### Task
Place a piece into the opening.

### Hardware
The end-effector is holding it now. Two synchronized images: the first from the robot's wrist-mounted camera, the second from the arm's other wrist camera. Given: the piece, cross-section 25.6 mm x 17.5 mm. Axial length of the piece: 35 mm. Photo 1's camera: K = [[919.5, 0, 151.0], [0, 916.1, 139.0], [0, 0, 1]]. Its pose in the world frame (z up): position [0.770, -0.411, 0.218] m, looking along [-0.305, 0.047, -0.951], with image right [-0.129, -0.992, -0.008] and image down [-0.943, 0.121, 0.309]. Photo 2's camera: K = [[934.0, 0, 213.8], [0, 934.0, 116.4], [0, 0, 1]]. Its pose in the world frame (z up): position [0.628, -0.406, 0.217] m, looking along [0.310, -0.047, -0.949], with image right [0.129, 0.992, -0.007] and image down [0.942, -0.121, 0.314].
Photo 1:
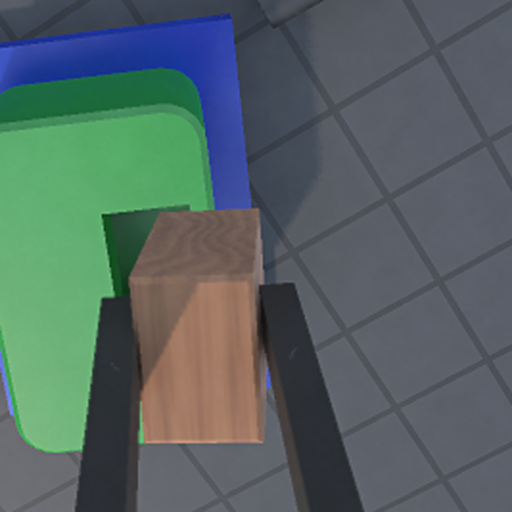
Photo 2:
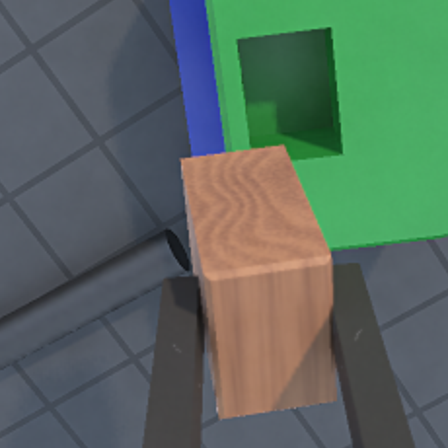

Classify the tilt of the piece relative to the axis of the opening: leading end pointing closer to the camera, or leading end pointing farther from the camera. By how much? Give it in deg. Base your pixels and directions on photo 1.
farther, 7°
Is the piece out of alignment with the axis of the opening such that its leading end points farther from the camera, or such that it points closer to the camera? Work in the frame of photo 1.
farther
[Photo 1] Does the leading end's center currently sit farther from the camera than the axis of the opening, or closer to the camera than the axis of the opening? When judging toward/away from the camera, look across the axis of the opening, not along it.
closer
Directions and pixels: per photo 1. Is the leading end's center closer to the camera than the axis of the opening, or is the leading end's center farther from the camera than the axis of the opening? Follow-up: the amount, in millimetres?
closer, 11.5 mm
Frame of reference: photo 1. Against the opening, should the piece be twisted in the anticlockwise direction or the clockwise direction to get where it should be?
anticlockwise
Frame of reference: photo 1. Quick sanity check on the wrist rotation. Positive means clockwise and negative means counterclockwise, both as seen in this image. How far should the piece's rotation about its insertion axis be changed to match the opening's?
-2°
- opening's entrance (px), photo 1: [153, 266]
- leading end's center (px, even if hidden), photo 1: [214, 277]
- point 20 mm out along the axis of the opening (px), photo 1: [153, 312]
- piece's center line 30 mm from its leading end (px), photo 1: [199, 348]
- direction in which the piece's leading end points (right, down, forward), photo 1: [0.14, -0.20, 0.97]
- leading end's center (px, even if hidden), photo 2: [237, 215]
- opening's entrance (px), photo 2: [290, 98]
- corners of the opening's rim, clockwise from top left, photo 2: [236, 39], [331, 27], [343, 154], [252, 165]
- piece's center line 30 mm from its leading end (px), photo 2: [267, 321]
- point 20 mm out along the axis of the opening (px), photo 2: [298, 131]
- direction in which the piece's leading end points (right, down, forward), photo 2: [-0.12, -0.42, 0.90]
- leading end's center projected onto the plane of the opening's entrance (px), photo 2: [235, 155]
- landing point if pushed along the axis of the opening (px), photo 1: [206, 214]
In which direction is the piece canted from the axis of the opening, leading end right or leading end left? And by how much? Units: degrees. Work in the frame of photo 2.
left, 7°
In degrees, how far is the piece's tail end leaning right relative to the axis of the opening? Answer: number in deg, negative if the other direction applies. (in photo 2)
7
